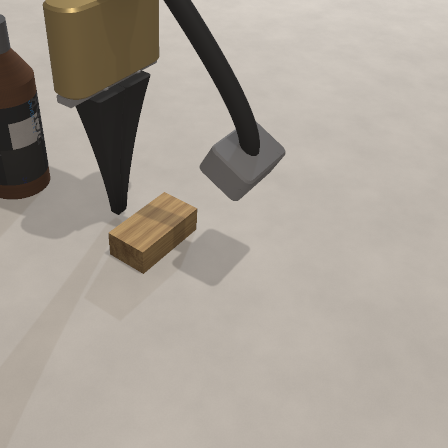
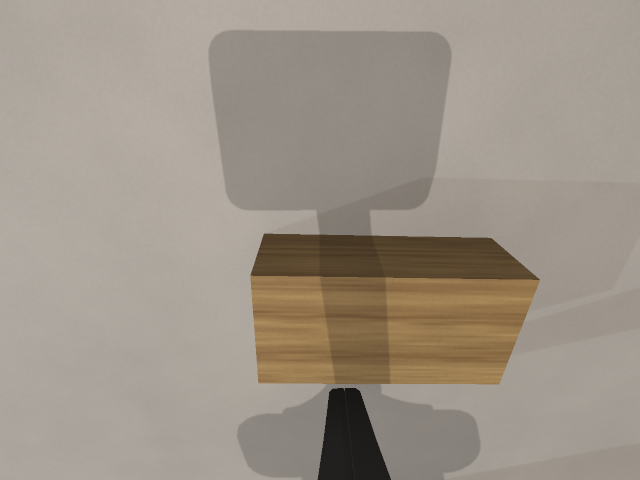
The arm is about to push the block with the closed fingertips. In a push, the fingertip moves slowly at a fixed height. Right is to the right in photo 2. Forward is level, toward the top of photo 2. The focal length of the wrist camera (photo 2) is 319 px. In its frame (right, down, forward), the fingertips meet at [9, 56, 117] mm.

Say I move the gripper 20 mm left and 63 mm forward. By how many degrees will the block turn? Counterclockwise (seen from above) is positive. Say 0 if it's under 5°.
-47

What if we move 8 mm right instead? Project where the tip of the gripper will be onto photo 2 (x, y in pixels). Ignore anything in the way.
[365, 393]
